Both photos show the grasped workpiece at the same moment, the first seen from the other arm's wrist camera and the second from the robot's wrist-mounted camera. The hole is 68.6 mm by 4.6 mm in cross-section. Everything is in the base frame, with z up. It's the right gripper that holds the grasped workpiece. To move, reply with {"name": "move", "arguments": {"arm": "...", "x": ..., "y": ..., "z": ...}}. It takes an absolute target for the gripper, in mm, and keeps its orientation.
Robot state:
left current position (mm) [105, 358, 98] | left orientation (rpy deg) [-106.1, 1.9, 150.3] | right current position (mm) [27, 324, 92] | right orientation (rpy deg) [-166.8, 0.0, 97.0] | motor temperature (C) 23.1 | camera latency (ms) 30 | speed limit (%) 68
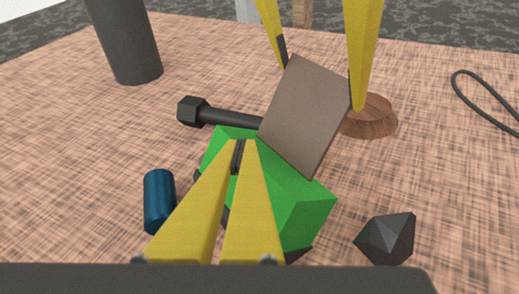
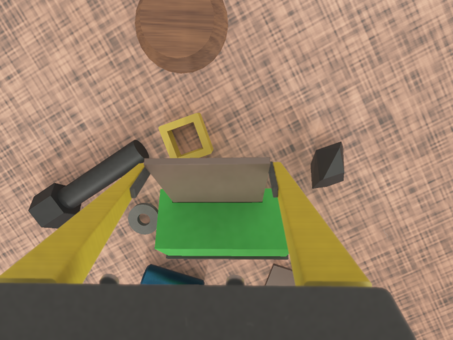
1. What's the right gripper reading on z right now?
92 mm
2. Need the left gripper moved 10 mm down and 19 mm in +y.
{"name": "move", "arguments": {"arm": "left", "x": 105, "y": 377, "z": 88}}
